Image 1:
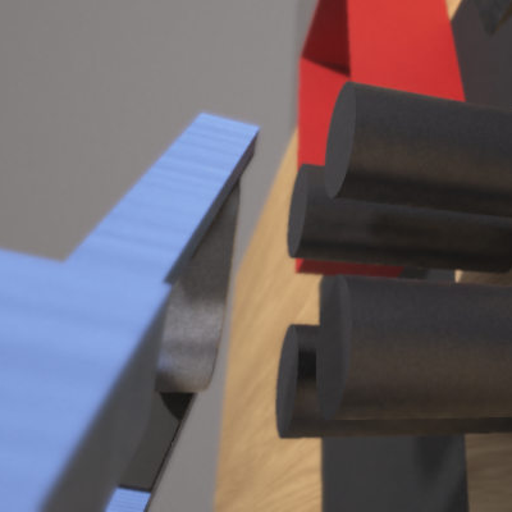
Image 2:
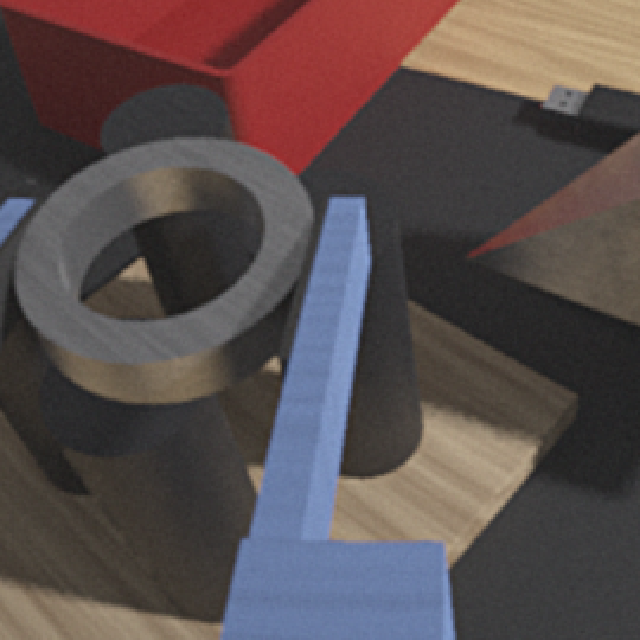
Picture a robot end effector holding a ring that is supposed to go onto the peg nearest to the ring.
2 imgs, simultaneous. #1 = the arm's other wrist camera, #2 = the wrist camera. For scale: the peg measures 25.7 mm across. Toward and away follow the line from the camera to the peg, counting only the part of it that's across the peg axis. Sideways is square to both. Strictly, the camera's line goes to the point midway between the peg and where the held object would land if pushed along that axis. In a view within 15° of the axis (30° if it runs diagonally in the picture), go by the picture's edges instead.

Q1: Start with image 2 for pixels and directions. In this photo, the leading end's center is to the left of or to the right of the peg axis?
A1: right

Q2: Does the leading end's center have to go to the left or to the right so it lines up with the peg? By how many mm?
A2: 12.8 mm left
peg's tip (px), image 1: x=332, y=344
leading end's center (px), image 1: x=221, y=269
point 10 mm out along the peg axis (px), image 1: x=277, y=343
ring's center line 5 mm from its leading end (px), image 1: x=189, y=267
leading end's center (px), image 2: x=175, y=281
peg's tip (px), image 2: x=120, y=383
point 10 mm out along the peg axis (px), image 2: x=98, y=341
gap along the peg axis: 22.0 mm
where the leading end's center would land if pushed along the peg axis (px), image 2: x=214, y=383
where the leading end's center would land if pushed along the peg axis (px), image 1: x=349, y=277
